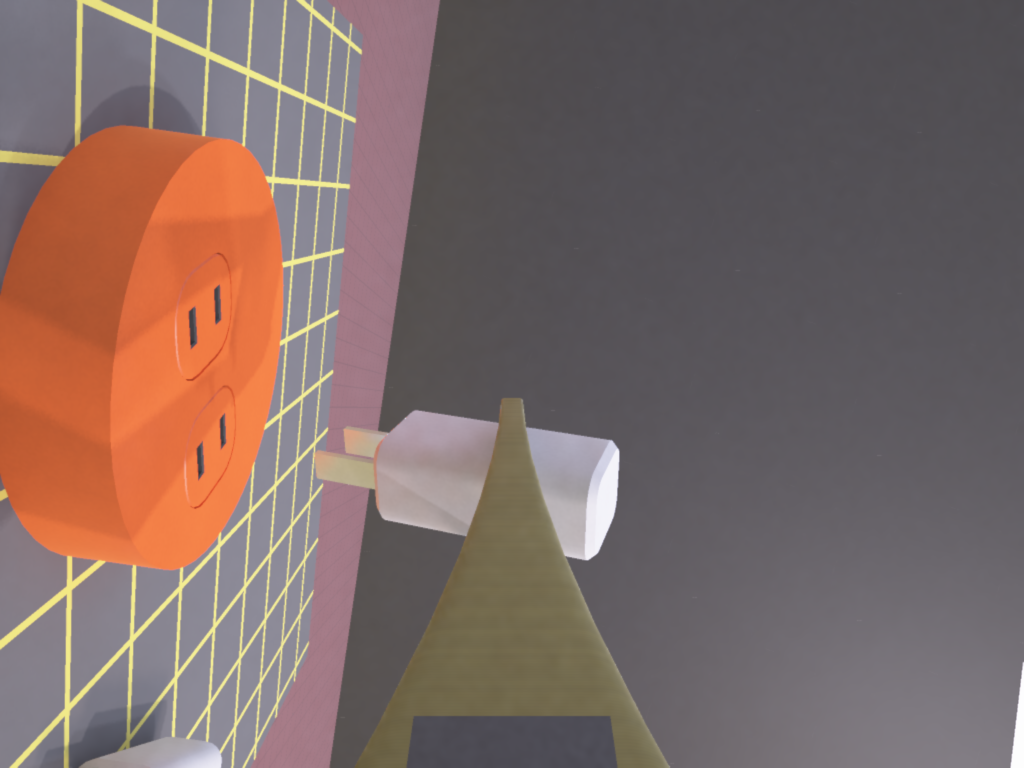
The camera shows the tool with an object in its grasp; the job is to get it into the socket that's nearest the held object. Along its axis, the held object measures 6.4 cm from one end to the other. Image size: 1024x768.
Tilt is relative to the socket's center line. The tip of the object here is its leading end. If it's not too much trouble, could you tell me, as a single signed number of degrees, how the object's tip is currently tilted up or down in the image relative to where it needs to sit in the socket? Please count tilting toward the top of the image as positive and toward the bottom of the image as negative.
+2.0°
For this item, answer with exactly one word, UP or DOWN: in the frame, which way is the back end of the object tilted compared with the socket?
DOWN
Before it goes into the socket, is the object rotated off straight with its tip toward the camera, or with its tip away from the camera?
It's rotated with its tip away from the camera.
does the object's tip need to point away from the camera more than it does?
no
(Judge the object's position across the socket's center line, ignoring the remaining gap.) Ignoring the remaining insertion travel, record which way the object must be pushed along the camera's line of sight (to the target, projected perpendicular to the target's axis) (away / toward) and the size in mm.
Toward, 5 mm
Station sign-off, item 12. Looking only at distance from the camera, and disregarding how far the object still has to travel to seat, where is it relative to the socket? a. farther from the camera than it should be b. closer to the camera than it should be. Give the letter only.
a
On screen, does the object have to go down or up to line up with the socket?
Down
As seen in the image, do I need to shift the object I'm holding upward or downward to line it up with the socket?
downward
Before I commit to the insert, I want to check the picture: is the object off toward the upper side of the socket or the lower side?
It's off toward the upper side in the picture.
